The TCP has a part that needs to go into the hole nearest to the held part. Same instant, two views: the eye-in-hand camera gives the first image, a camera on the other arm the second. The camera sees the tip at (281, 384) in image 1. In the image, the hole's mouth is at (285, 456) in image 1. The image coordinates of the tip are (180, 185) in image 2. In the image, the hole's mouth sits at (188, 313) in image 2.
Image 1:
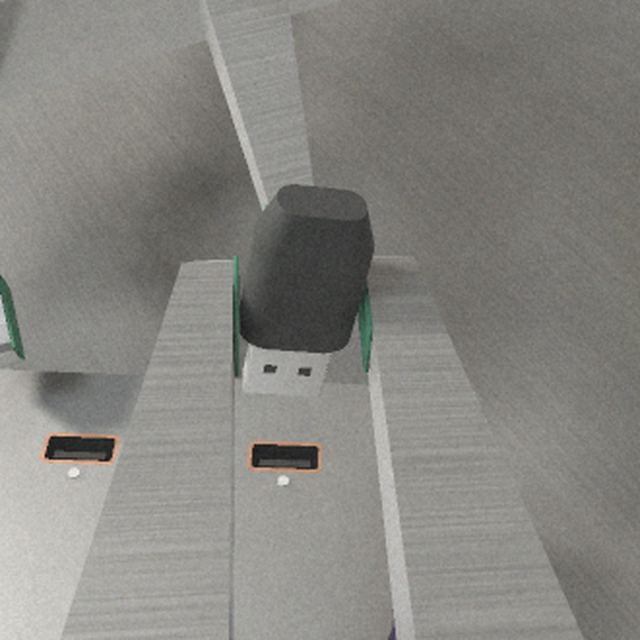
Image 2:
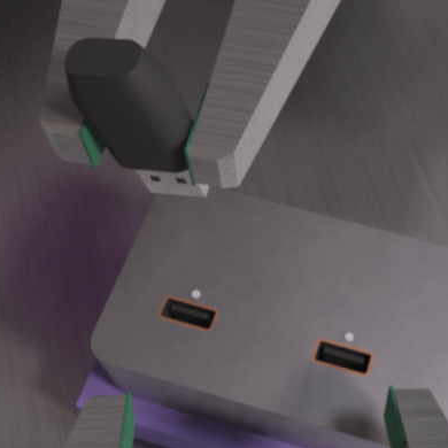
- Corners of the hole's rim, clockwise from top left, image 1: (253, 443), (318, 446), (317, 469), (250, 467)
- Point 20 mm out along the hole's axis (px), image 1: (285, 393)
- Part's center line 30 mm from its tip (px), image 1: (314, 237)
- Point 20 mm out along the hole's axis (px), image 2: (174, 273)
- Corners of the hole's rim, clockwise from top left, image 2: (167, 297), (216, 311), (209, 329), (160, 315)
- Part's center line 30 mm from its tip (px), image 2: (119, 84)
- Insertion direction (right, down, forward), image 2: [0.01, 0.39, 0.92]
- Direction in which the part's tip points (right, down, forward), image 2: [0.17, 0.33, 0.93]
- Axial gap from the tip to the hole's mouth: 37 mm
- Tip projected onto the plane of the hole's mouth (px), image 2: (204, 275)
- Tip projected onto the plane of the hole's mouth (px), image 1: (280, 509)
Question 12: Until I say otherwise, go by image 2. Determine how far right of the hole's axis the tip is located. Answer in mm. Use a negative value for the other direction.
+7
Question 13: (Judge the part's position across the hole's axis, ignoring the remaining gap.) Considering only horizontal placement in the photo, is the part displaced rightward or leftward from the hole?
It's displaced rightward.
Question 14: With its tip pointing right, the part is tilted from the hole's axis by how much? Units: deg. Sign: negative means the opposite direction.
+10
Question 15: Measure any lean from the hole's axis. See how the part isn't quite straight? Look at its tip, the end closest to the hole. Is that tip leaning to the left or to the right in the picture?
Right
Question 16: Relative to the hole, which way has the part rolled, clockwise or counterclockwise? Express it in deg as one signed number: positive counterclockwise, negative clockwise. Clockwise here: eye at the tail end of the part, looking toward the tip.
+5
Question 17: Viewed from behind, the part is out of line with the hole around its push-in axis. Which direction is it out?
Counterclockwise
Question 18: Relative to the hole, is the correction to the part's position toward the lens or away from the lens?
Toward the lens
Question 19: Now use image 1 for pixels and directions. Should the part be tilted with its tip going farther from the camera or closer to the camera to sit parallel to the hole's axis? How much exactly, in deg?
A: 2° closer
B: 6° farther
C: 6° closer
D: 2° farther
B
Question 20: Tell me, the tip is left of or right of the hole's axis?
Left
